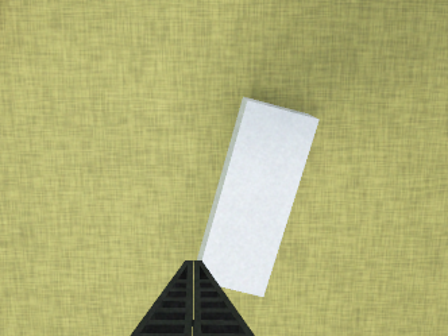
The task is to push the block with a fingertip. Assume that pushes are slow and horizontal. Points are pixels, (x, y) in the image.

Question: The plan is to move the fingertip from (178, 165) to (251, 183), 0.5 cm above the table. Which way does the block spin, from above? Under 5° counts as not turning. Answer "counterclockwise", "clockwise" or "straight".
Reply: clockwise
